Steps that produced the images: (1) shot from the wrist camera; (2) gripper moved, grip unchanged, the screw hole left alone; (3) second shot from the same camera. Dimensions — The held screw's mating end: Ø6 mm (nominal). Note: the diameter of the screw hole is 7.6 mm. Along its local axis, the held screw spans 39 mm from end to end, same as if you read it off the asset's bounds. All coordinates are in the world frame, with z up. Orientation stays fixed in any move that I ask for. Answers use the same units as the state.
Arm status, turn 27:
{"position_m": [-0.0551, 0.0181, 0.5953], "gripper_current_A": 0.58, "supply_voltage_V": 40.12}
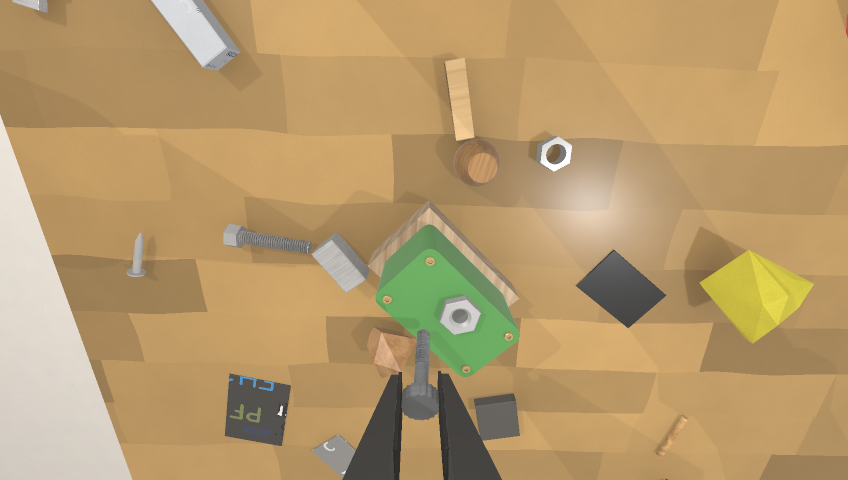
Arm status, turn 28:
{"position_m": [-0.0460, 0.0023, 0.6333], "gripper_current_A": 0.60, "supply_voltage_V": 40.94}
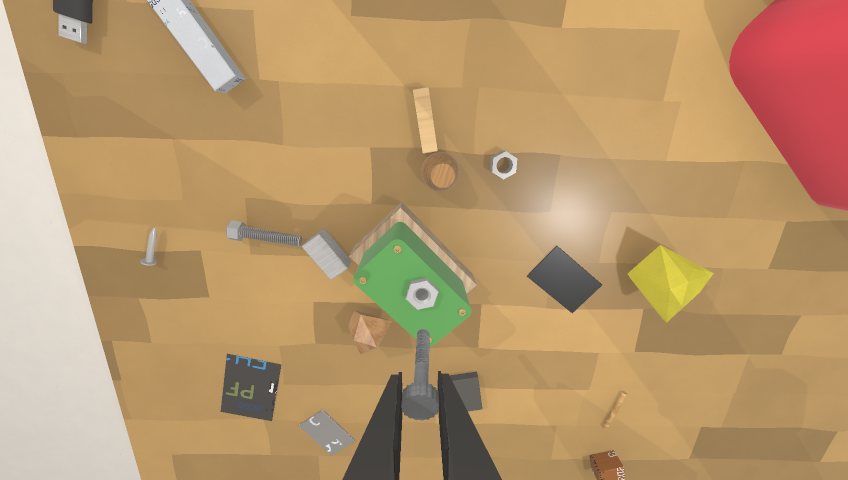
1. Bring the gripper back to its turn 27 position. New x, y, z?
[-0.0551, 0.0181, 0.5953]

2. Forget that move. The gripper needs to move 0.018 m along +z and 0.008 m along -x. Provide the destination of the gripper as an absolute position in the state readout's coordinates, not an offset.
[-0.0540, 0.0023, 0.6513]

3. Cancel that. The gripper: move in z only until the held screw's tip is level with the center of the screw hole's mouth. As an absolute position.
[-0.0460, 0.0023, 0.5936]
